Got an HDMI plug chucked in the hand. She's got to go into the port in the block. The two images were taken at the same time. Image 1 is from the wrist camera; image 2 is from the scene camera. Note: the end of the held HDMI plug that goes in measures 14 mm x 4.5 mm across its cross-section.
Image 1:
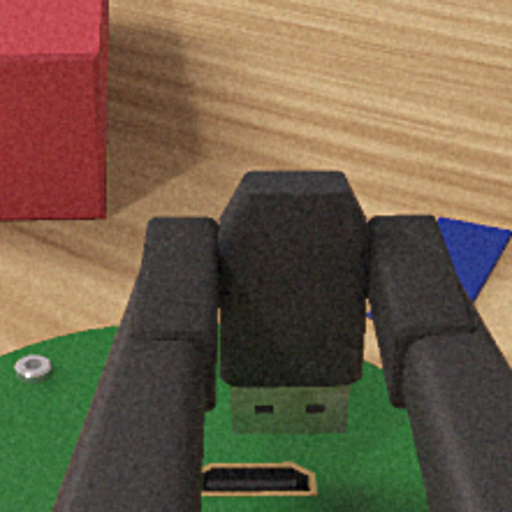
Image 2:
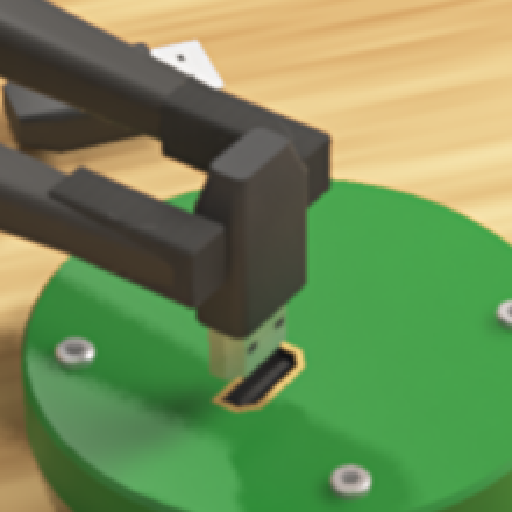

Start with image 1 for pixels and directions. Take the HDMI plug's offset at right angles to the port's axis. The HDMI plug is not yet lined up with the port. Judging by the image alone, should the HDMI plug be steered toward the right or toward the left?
Toward the left

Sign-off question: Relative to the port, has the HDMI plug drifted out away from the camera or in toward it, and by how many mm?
Out away from the camera, 1 mm

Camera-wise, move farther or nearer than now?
Nearer

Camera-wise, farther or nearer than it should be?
Farther
